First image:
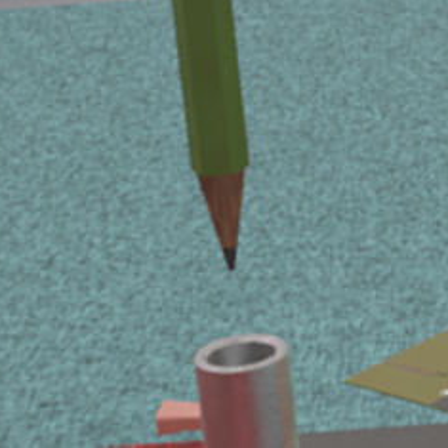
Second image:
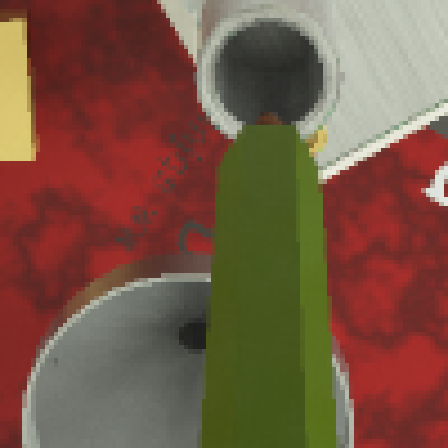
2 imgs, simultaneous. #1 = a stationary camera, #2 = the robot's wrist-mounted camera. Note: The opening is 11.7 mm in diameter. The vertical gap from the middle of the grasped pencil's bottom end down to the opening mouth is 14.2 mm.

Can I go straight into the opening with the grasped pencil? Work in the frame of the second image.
Yes. It's lined up and straight, so push it straight in.
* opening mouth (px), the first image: (241, 351)
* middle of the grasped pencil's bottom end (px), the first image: (232, 270)
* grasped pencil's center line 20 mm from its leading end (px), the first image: (218, 153)
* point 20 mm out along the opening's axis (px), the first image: (228, 236)
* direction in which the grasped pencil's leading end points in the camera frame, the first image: [0.07, 0.98, 0.21]
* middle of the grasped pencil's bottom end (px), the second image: (268, 116)
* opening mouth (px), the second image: (268, 78)
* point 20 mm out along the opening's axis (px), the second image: (268, 132)
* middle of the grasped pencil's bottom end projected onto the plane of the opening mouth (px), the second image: (268, 78)
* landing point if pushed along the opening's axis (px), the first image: (241, 351)
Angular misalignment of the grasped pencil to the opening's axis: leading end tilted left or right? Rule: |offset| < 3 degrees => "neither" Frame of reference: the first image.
neither
